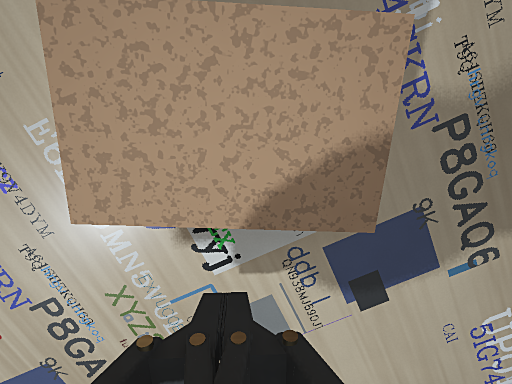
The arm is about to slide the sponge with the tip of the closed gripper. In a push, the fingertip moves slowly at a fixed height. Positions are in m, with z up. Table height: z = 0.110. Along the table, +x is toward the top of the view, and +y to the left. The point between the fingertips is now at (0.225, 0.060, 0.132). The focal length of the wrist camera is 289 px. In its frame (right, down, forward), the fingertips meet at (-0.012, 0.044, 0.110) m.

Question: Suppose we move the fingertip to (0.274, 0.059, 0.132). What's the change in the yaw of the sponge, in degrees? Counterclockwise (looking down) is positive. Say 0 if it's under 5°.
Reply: 0
